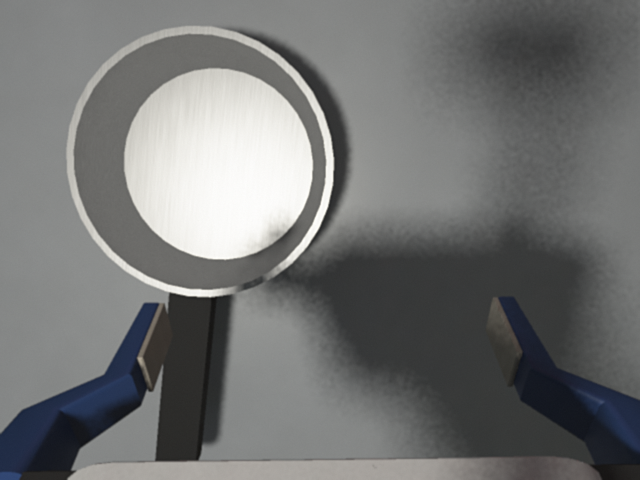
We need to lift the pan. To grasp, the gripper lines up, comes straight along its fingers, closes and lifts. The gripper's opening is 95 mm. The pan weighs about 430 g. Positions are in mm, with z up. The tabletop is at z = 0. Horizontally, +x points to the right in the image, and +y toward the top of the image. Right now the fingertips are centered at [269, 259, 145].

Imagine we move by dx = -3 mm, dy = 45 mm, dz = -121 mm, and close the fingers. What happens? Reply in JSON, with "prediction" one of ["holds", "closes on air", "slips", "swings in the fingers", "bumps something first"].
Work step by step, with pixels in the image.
Open fingertips: [231, 165] and [412, 161]
Their height above the table: 24 mm
Way in: clear.
The fingers overlap it by 26 mm from their tips.
Width at the pads: 7 mm
Once gripped, the pads press on it about 10° from head-on.
Weight: about 430 g
Center of mass: [211, 181]
That's more twist than the pads can resist.
Answer: {"prediction": "swings in the fingers"}
